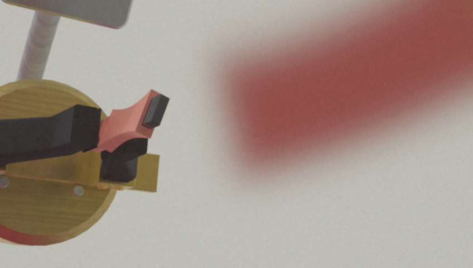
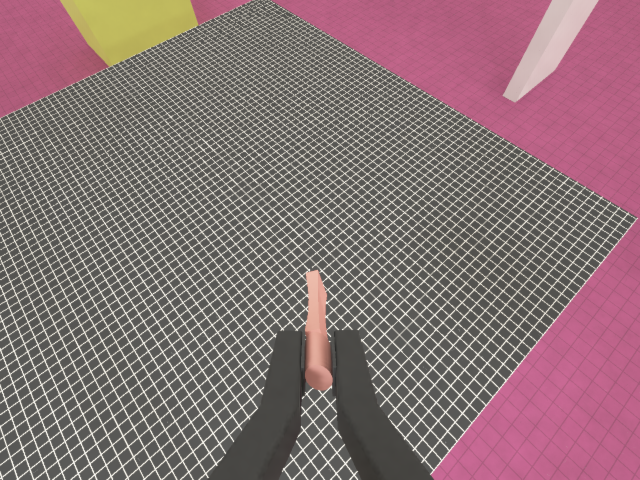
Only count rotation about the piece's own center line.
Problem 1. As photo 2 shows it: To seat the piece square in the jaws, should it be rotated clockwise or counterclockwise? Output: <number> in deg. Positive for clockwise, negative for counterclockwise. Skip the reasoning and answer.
16.1
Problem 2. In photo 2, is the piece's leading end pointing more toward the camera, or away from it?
Away
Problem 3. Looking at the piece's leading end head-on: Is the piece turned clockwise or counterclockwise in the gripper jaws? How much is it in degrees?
Clockwise, 16.1°
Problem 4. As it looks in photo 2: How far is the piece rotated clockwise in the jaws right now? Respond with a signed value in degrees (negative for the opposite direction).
-16.1
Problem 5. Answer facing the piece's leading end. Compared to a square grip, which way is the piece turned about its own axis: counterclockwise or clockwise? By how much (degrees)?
Clockwise, 16.1°
